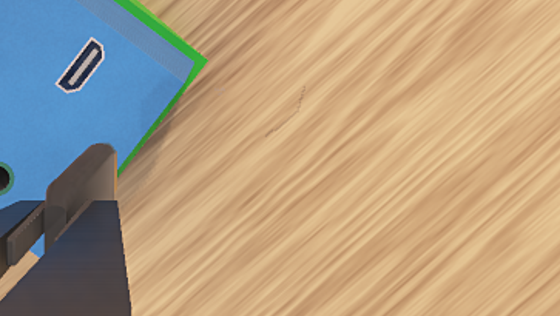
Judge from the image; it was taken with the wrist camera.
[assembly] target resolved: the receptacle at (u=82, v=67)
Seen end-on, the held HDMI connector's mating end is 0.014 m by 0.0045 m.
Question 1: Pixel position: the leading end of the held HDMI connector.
(108,170)

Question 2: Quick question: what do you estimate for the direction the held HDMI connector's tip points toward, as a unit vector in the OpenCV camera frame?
[0.00, 0.00, 1.00]

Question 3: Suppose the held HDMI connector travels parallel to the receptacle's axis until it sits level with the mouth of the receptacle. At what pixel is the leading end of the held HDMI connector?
(112,163)

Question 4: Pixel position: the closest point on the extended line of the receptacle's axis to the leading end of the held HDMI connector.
(77,71)

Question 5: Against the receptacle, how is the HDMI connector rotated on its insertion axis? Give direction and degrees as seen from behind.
Anticlockwise 38°

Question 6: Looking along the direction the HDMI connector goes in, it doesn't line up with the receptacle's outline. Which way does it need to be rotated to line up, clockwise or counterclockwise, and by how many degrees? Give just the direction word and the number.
clockwise 38

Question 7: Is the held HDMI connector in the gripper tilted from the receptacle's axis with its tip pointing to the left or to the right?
right

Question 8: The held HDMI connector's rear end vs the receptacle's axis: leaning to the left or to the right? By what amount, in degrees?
left, 2°

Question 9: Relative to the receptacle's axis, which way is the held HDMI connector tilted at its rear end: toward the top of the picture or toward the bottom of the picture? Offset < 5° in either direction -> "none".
none

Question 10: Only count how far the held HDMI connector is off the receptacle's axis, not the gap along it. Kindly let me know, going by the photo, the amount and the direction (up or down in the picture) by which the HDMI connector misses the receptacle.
Down, 25.2 mm

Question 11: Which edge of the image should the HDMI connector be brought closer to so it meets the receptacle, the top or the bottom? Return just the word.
top
